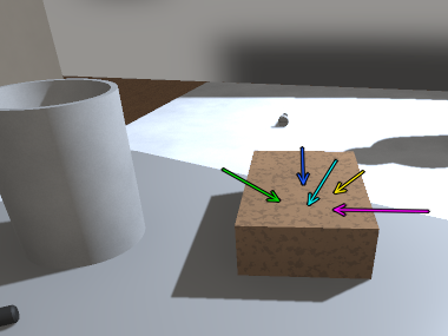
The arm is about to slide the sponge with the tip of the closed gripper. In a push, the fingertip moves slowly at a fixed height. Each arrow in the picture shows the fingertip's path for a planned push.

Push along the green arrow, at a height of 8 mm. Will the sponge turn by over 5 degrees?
Yes.
